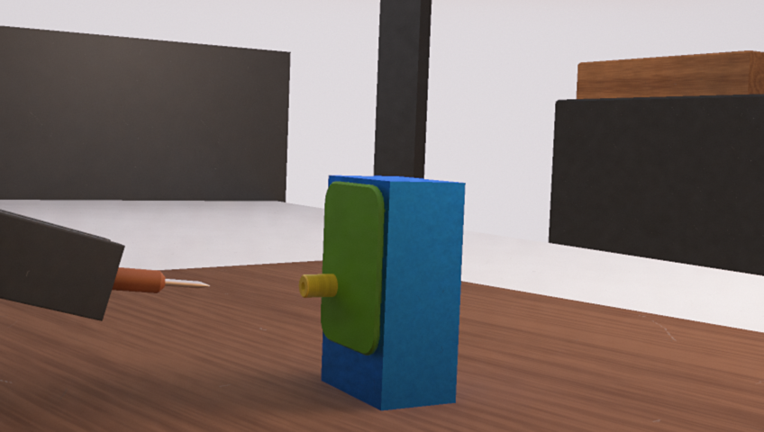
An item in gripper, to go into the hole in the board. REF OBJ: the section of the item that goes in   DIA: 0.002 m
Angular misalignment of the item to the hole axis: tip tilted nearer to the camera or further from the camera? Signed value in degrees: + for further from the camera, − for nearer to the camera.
-4
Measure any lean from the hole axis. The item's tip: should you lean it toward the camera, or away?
away
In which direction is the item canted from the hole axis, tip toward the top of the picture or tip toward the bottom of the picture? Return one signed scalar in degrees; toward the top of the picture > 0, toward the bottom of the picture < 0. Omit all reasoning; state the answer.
-6
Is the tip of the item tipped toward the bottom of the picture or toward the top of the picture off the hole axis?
down
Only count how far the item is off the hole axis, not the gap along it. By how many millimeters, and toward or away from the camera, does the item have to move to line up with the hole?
4.9 mm away from the camera.
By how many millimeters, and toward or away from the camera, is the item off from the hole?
4.9 mm toward the camera.
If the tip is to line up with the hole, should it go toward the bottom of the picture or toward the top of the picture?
down
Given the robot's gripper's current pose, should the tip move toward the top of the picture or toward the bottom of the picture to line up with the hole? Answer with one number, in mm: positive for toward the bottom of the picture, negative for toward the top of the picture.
+1.2
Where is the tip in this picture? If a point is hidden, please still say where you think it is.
[209, 285]
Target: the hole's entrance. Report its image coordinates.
[303, 286]
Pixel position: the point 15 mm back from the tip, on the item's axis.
[158, 281]
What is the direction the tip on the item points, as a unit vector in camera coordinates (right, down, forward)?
[0.91, 0.10, 0.41]
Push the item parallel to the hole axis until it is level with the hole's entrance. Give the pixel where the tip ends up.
[309, 282]
